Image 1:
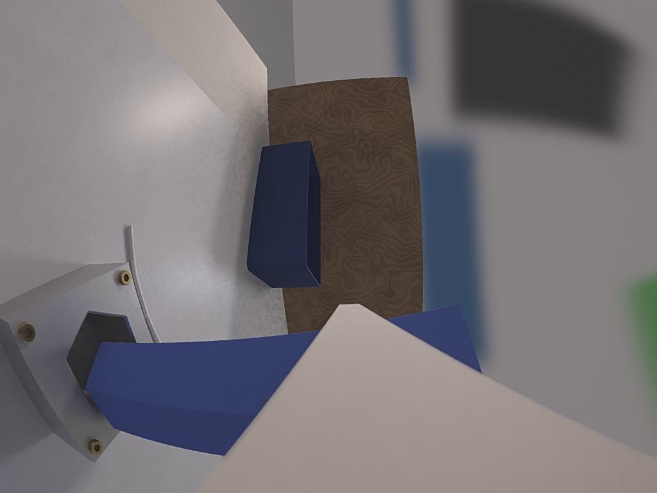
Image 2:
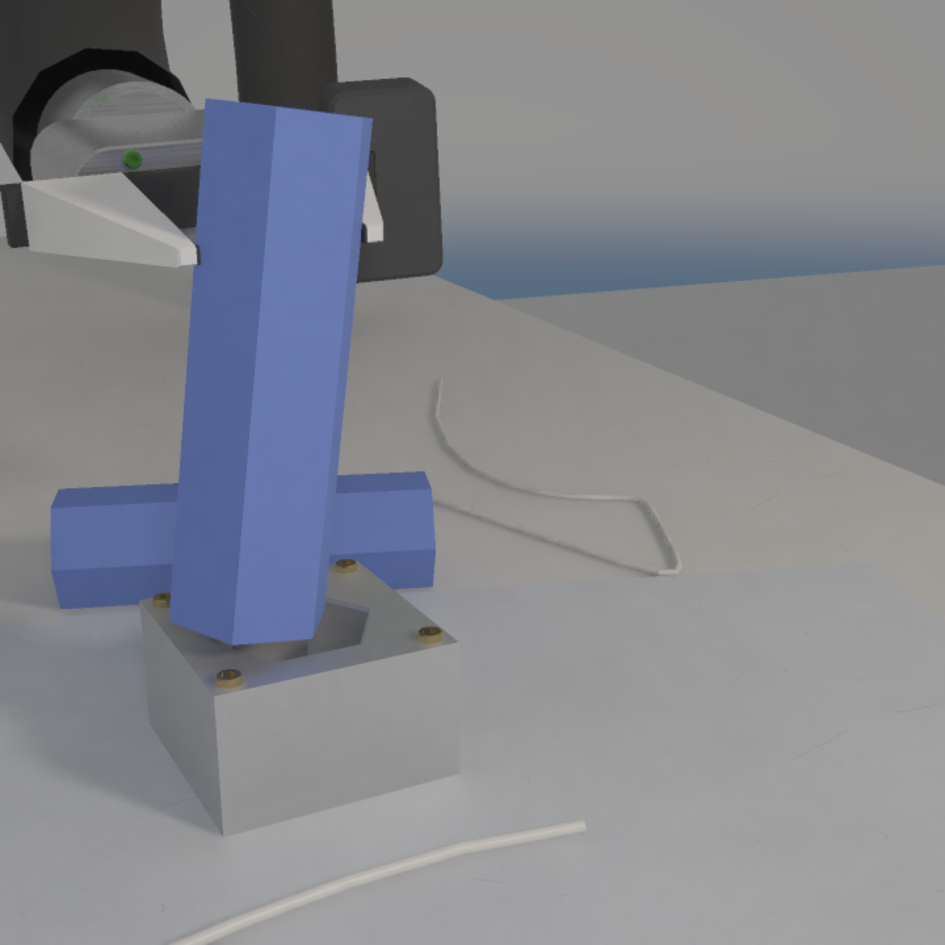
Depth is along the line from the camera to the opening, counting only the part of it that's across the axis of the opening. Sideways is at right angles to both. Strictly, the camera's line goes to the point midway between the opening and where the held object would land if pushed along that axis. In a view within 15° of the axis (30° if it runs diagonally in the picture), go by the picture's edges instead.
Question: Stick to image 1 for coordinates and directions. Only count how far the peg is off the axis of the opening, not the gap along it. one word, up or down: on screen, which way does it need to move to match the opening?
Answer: up

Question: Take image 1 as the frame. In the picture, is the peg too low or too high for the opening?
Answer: It's too low in the picture.

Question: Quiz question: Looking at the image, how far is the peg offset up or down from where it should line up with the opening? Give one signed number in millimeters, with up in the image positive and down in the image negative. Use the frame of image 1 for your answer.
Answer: -8.3 mm

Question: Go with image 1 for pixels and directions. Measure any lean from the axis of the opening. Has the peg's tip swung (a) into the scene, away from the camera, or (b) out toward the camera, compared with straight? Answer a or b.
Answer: a

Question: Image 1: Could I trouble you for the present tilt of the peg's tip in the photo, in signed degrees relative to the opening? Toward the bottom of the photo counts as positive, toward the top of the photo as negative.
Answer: +6°

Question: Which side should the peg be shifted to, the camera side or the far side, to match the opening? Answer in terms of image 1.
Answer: The camera side, 8.1 mm.
